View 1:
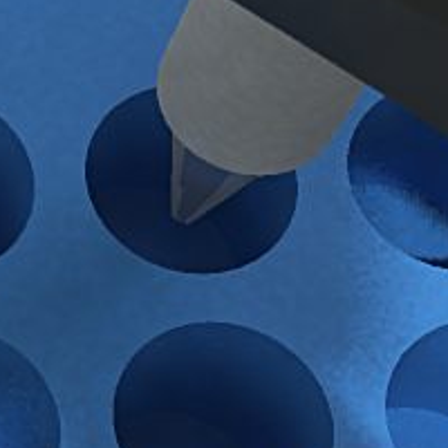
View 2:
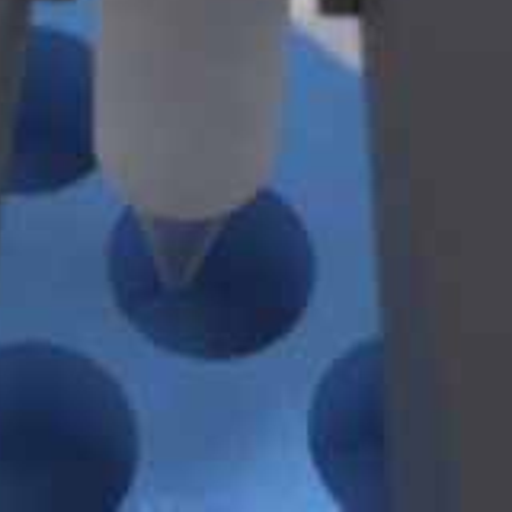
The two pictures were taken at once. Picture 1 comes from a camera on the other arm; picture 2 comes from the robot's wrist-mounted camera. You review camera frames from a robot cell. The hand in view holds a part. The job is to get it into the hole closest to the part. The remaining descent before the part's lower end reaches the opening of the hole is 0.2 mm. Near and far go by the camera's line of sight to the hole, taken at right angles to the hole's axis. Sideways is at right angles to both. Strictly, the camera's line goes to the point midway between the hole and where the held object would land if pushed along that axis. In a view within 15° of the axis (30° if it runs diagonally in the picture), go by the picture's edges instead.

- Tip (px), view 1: [184, 211]
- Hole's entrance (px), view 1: [191, 178]
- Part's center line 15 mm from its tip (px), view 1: [239, 111]
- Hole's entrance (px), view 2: [211, 262]
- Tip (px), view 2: [177, 279]
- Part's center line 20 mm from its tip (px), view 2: [186, 117]
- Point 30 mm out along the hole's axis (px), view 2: [230, 7]
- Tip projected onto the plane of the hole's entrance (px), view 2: [177, 280]
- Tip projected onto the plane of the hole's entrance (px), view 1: [183, 212]

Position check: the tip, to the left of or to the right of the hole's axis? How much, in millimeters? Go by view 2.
2.3 mm left

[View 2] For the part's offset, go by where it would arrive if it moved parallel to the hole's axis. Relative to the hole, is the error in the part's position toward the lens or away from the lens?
Toward the lens

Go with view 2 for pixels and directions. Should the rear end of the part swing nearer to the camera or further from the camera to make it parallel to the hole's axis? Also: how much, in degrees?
0°

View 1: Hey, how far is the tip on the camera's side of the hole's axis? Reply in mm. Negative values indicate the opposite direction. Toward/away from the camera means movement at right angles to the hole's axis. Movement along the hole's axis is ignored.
2.7

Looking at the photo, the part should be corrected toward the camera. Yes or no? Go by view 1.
No
